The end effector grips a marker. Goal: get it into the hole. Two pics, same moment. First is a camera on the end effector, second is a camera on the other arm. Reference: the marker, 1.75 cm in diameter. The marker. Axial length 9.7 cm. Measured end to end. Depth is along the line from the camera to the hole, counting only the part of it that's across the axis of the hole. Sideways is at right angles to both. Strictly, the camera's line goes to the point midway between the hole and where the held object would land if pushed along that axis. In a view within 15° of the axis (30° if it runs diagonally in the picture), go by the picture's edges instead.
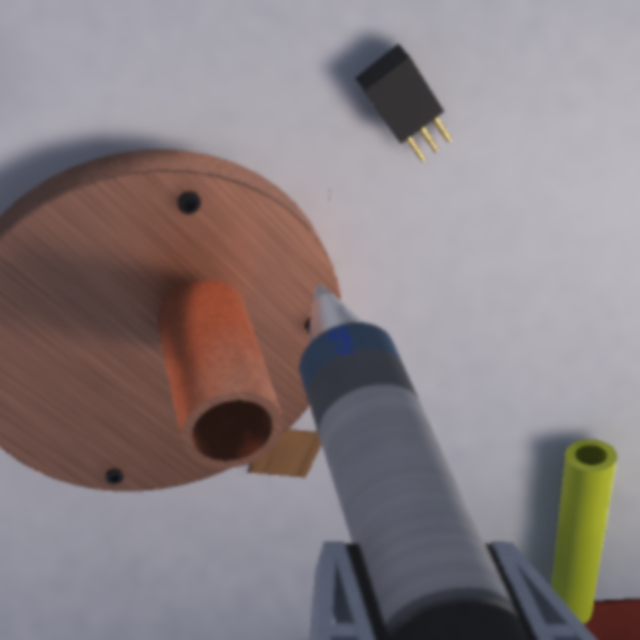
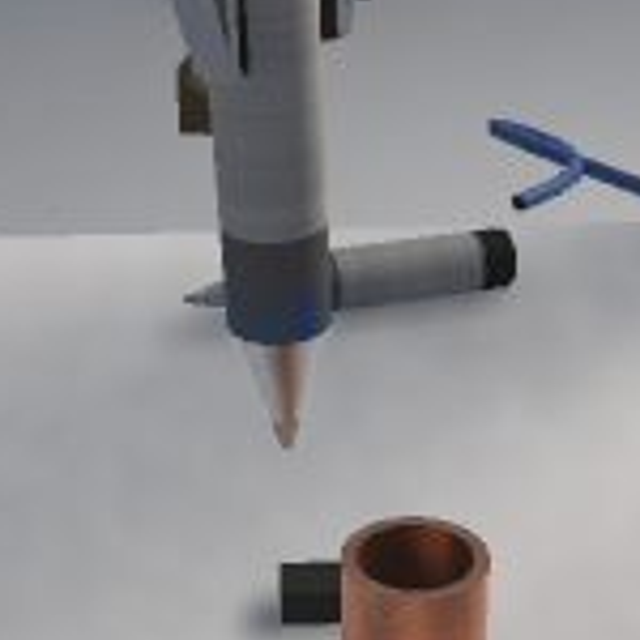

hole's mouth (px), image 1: (232, 431)
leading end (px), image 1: (319, 288)
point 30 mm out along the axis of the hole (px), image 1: (258, 525)
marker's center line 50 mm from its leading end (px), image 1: (381, 452)
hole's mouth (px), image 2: (415, 556)
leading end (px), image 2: (287, 447)
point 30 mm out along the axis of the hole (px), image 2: (419, 388)
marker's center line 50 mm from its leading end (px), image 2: (271, 179)
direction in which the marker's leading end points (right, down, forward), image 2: [0.02, 0.83, 0.56]
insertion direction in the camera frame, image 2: [-0.01, 0.85, 0.53]
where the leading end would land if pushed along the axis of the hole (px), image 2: (287, 448)
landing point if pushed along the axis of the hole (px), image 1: (318, 287)
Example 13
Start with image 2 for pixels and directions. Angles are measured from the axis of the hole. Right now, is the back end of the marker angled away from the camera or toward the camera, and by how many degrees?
Toward the camera, 1.9 degrees
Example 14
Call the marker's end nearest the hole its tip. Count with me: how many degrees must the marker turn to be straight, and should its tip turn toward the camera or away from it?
1.9 degrees, toward the camera.
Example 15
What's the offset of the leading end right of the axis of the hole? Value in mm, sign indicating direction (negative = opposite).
-21
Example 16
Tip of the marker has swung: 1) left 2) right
2
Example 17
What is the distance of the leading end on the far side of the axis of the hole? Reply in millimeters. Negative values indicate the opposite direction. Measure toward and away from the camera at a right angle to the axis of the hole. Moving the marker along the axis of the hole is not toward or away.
34
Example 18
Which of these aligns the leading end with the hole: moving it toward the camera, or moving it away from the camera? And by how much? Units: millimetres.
toward, 34 mm
